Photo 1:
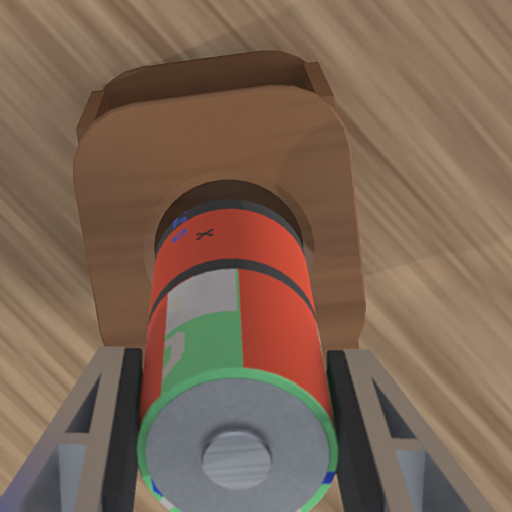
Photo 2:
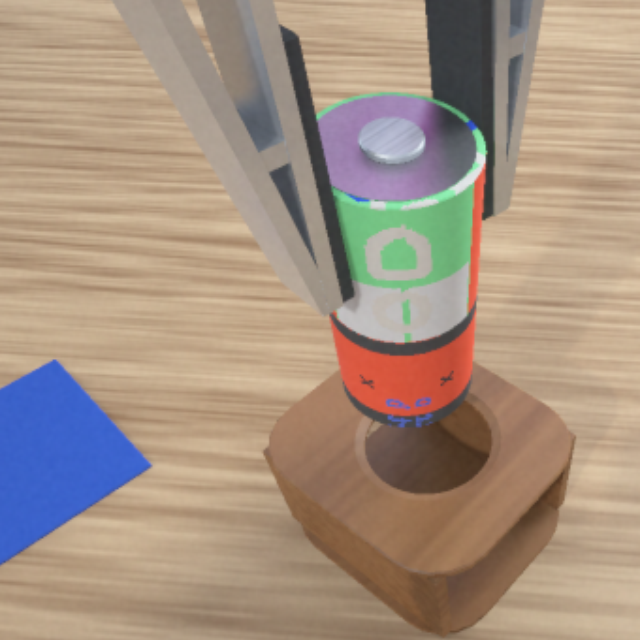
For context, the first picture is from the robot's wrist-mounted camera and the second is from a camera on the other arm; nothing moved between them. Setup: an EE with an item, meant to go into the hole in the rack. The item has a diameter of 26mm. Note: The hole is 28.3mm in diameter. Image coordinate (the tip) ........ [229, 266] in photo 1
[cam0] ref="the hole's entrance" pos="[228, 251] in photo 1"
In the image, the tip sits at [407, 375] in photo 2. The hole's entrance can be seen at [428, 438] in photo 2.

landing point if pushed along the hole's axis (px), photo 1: [227, 229]
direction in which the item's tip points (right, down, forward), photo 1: [0.08, -0.38, 0.92]
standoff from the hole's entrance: 16.9 mm
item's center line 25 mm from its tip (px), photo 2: [401, 282]
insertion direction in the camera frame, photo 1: [0.08, -0.30, 0.95]
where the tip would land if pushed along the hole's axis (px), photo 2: [414, 427]
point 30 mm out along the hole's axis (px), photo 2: [416, 338]

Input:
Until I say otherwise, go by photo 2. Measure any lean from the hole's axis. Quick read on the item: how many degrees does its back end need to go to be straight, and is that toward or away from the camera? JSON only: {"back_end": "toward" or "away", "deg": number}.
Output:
{"back_end": "away", "deg": 4}
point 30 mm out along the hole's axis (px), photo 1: [232, 324]
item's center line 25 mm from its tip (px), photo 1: [232, 347]

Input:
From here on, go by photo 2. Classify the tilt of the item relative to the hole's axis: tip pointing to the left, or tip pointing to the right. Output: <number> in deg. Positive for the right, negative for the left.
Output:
-3

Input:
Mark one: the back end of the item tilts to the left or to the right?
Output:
right

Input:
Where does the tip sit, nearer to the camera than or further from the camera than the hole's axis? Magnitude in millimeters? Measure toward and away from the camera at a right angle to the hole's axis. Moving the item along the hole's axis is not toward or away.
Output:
3.5 mm further

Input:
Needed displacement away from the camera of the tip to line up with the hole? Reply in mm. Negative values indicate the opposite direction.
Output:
-3.5
